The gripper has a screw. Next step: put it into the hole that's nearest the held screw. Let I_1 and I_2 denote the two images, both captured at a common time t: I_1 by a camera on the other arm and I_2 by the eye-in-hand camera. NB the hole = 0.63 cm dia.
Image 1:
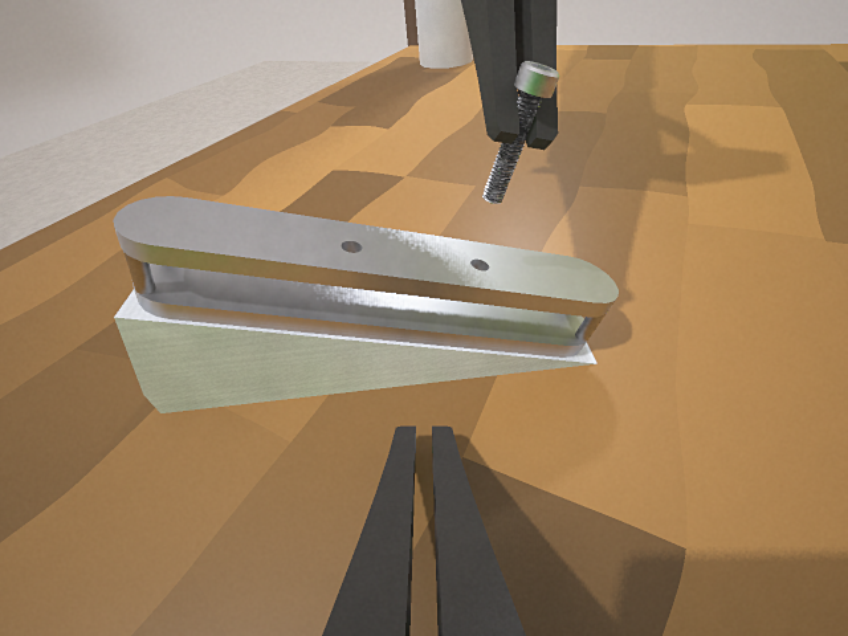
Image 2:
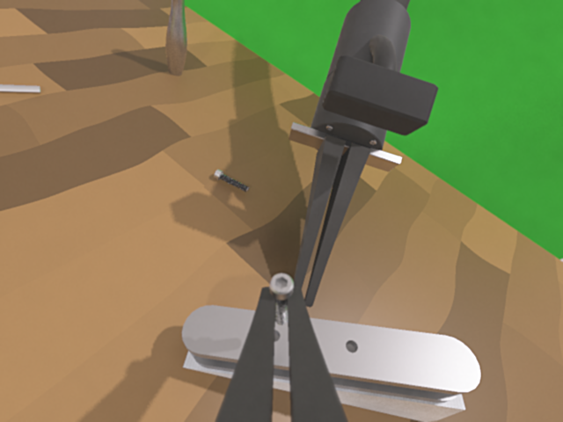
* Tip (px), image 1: (491, 199)
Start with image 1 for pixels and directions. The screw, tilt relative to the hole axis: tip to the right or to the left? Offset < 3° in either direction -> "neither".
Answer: neither
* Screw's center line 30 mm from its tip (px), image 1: (535, 82)
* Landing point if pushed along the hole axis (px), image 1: (469, 263)
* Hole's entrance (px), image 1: (480, 264)
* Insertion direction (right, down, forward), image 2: [-0.01, 0.69, 0.73]
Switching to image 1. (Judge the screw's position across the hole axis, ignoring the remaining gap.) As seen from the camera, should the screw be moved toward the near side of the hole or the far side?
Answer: far
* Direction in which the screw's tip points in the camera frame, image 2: [0.00, 0.70, 0.71]
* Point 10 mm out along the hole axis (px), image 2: (274, 328)
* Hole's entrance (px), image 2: (274, 335)
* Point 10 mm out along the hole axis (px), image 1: (490, 238)
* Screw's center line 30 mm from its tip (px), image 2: (281, 286)
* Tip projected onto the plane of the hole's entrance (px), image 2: (281, 336)
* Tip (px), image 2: (281, 319)
